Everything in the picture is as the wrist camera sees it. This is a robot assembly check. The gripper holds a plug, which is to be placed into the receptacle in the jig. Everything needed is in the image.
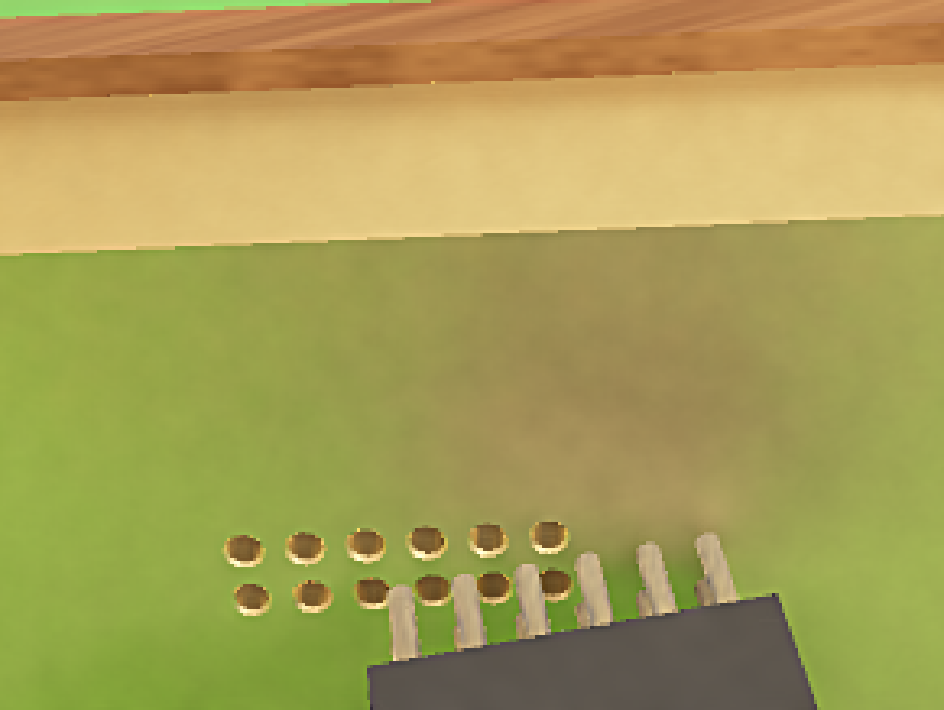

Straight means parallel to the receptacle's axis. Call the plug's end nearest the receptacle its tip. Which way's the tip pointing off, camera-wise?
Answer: Toward the camera.
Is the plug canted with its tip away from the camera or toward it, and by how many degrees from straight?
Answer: Tip toward the camera, 1.6°
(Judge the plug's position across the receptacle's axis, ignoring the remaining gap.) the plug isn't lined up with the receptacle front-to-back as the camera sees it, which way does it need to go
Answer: back, away from the camera
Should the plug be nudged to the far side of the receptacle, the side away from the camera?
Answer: Yes
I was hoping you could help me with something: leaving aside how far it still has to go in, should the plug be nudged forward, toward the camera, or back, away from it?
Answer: back
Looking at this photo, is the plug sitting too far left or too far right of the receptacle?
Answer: It's sitting too far right.
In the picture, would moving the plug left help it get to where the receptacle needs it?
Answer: Yes
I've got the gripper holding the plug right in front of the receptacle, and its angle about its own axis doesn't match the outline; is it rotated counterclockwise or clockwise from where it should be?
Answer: It's rotated 2.9° clockwise from where it should be.
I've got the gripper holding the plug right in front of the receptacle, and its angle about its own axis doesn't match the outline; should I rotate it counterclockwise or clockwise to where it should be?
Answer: Rotate it 2.9° counterclockwise.
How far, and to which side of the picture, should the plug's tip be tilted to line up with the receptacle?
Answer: 13.4° to the right
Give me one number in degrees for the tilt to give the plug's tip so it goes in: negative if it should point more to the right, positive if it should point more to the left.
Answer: -13.4°
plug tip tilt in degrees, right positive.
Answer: -13.4
